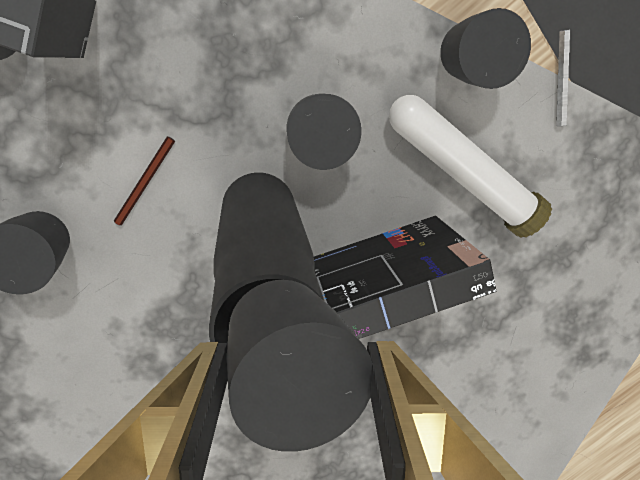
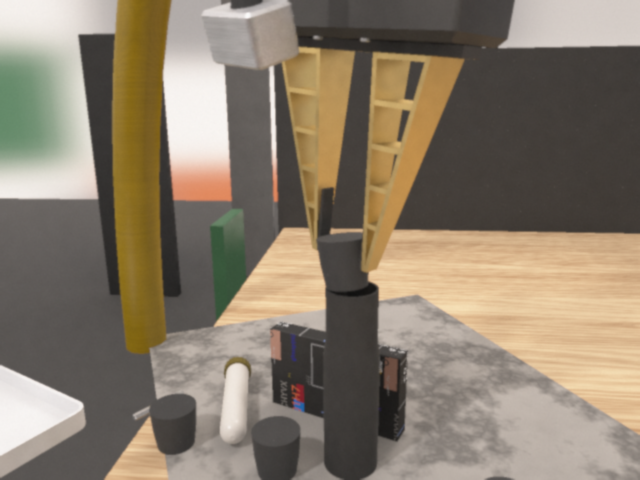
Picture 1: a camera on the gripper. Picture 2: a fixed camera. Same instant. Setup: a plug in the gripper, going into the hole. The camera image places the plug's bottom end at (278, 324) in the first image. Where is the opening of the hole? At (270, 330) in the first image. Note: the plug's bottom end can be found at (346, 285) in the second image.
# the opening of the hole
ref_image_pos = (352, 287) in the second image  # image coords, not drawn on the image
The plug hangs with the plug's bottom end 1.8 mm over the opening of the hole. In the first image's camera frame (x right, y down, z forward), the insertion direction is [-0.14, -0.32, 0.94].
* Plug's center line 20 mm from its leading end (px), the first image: (293, 363)
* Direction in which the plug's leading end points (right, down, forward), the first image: [-0.26, -0.31, 0.91]
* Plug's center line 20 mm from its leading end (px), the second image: (344, 254)
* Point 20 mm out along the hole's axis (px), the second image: (352, 257)
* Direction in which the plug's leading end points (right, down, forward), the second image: [0.10, 0.98, 0.17]
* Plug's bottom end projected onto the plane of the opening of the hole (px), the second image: (346, 288)
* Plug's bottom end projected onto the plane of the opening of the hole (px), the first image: (277, 321)
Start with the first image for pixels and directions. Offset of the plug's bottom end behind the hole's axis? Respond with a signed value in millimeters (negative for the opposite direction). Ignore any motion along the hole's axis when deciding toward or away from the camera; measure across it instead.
-2.4
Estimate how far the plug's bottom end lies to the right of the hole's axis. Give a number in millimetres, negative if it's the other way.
2.2
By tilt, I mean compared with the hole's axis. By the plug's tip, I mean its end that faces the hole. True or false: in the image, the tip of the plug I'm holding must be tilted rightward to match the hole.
True
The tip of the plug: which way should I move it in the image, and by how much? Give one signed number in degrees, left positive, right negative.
-7°
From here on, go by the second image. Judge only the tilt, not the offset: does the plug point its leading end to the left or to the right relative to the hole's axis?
Right
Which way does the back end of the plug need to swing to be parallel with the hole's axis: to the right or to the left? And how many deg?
5° right
